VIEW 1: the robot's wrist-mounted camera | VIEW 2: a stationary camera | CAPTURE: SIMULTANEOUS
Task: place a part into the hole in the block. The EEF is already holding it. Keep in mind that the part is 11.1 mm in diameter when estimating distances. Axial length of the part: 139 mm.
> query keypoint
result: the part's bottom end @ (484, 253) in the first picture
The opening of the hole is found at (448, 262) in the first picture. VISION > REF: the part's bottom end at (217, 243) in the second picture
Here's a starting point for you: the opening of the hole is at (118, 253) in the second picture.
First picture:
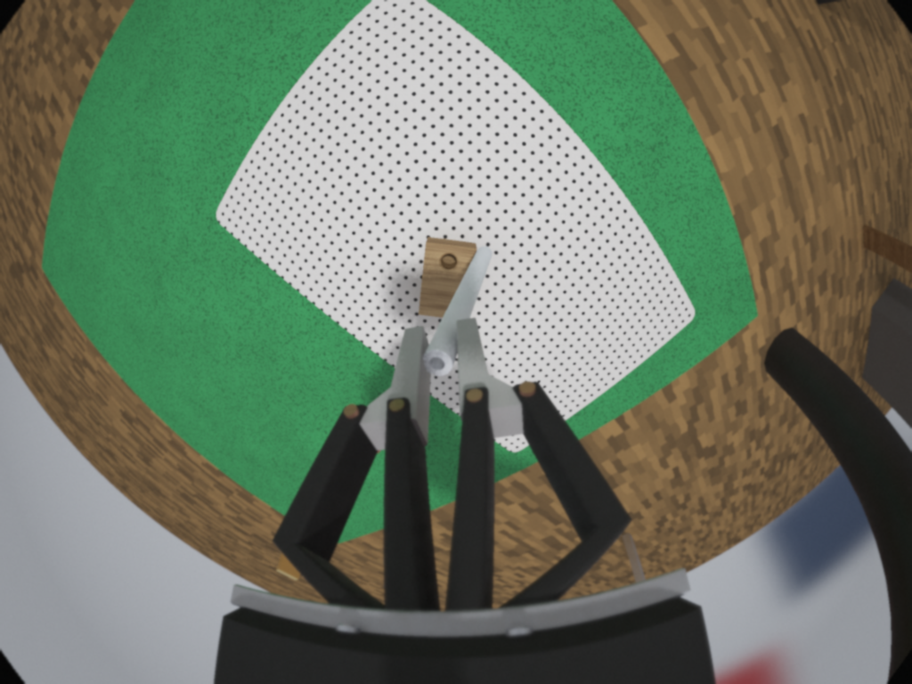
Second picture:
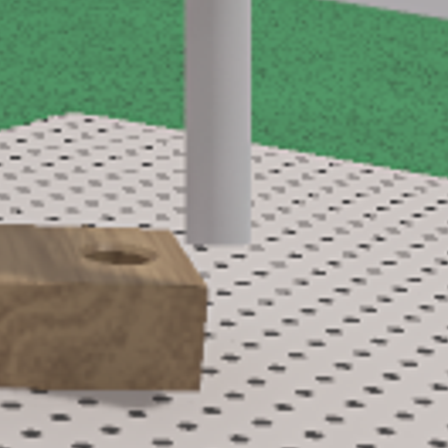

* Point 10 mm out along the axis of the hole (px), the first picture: (448, 266)
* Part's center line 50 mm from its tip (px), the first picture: (474, 277)
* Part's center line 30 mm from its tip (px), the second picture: (218, 62)
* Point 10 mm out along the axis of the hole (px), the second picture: (121, 199)
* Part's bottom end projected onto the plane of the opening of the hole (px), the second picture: (213, 294)
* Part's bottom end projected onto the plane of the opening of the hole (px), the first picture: (483, 250)
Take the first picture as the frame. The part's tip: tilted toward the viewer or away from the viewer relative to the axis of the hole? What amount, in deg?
Toward, 1°
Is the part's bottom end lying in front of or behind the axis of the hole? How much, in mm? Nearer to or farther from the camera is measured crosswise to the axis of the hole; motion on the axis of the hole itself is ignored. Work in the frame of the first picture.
In front, 8 mm
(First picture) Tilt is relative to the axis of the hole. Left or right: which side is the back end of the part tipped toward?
Left
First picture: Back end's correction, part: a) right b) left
a
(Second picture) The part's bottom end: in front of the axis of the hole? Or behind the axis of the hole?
In front
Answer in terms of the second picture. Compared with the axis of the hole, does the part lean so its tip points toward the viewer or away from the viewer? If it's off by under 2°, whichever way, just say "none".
Toward
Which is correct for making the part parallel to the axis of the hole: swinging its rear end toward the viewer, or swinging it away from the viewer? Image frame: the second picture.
Toward
